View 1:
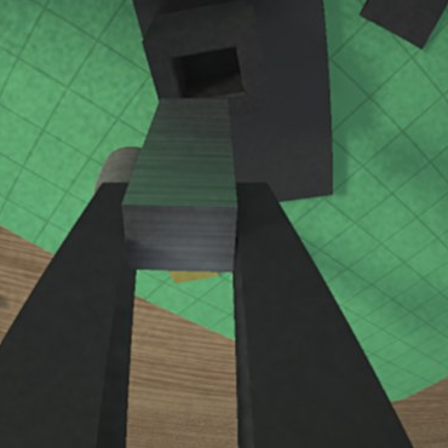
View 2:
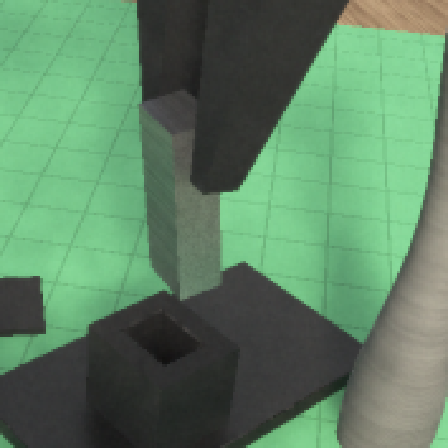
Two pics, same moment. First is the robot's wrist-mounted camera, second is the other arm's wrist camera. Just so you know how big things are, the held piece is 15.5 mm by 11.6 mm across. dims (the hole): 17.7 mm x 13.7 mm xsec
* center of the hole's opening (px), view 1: (208, 76)
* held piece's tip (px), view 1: (193, 121)
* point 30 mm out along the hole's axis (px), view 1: (207, 128)
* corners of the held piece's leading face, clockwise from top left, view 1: (160, 98), (227, 99), (225, 144), (161, 143)
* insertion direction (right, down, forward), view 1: [0.03, -0.66, 0.75]
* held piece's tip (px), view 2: (185, 275)
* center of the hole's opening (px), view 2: (163, 336)
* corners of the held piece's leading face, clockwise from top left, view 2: (150, 266), (190, 251), (221, 284), (179, 300)
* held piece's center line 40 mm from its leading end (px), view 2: (179, 135)
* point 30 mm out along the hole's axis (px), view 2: (171, 243)
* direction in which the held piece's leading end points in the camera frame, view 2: [0.07, 0.72, 0.69]
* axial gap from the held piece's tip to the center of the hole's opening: 21.6 mm
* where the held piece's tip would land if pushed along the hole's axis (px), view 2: (178, 340)
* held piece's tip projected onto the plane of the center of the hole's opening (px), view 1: (196, 85)

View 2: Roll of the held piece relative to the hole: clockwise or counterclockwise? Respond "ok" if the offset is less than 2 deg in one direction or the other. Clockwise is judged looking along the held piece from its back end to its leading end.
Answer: clockwise

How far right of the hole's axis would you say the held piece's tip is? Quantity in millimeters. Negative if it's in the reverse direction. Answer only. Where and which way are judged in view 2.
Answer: 4.2

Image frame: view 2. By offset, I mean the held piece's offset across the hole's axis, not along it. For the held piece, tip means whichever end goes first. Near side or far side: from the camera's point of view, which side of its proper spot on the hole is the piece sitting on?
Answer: Near side

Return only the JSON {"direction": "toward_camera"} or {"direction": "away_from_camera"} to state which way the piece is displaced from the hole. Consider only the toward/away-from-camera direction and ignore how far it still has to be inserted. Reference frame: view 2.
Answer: {"direction": "toward_camera"}

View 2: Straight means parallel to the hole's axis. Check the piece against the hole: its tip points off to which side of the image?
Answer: Right

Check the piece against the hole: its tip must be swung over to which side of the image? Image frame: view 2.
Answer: Left

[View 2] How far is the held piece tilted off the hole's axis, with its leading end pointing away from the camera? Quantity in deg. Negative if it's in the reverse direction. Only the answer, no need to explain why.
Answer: 4

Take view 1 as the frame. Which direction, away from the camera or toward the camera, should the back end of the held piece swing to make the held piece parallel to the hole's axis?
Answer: away

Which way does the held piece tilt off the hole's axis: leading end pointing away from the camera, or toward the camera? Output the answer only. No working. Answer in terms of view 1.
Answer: away
